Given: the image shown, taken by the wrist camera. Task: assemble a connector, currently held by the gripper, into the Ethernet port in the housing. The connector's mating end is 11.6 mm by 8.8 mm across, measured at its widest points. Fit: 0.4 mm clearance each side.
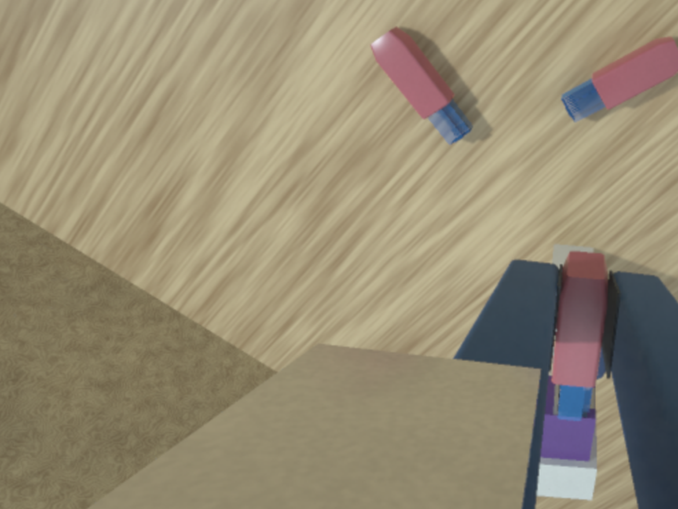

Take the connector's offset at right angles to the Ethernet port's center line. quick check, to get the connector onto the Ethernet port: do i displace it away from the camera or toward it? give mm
away from the camera, 3.4 mm

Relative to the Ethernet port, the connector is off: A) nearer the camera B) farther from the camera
A

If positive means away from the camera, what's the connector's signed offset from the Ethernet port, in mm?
-3.4 mm

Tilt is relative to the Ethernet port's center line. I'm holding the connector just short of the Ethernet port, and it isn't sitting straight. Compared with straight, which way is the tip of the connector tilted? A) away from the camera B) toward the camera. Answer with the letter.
A

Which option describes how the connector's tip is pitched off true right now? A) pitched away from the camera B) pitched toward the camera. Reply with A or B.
A
